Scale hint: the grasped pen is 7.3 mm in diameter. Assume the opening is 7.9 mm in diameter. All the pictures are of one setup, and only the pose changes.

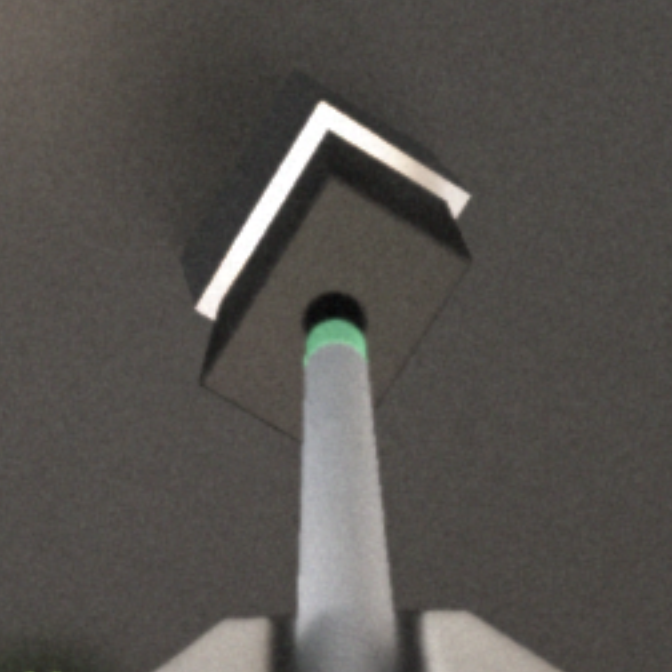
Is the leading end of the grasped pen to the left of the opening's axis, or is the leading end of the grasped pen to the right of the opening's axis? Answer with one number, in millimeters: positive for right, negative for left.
0.0

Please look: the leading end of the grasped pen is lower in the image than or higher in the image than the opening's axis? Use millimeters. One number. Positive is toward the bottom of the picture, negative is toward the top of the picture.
0.0

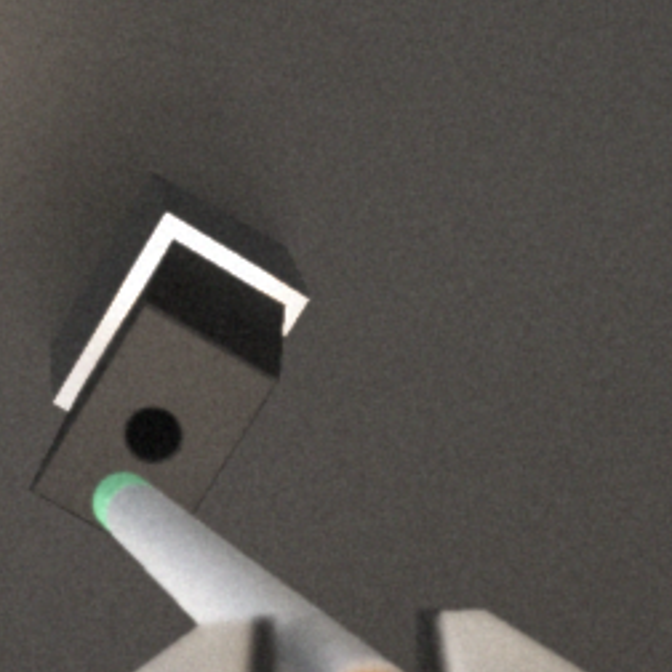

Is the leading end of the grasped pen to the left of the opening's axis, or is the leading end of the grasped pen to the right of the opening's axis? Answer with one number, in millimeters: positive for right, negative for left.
-1.3

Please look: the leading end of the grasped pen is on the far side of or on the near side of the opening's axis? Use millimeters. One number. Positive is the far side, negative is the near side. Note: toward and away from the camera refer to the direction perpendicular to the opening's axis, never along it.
-1.1

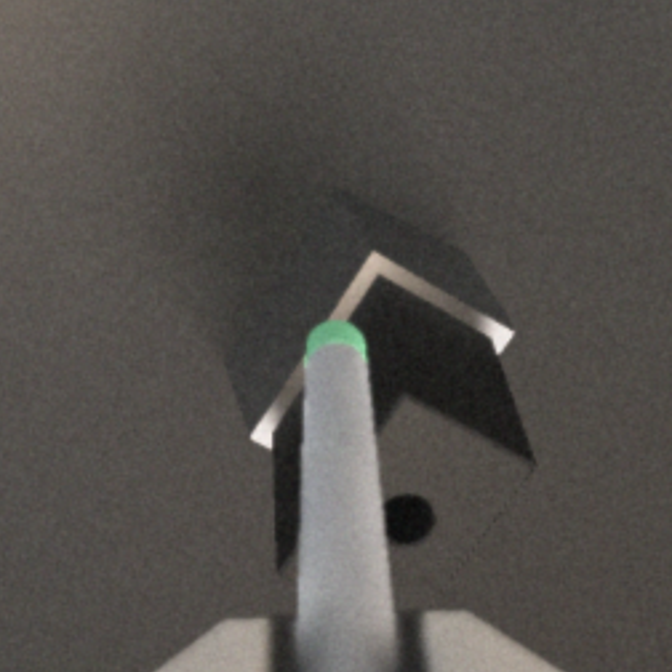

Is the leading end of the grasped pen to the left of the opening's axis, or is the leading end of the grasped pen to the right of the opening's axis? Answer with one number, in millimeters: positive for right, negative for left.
-5.6

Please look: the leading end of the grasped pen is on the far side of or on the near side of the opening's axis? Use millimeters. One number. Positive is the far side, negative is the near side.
-32.9

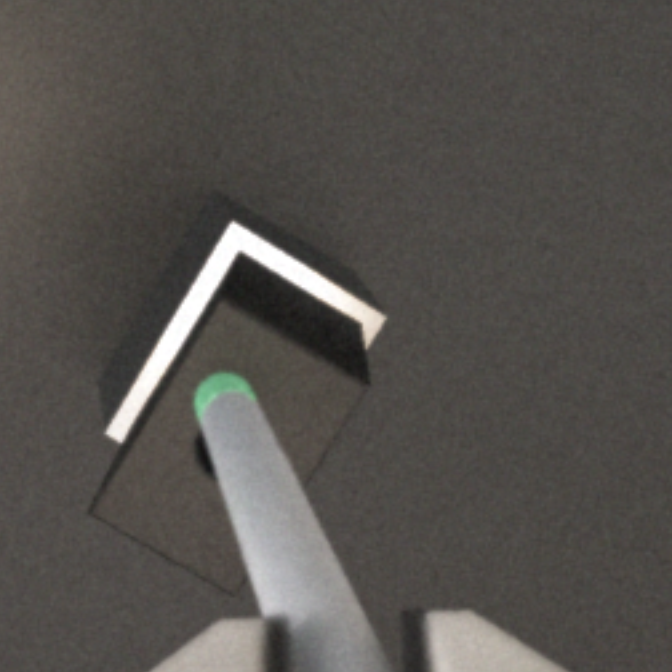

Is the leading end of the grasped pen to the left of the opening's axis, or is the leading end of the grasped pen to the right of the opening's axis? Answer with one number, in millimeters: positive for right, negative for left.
-0.3

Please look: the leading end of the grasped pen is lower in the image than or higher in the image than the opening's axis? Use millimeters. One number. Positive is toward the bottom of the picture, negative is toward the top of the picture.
-6.9
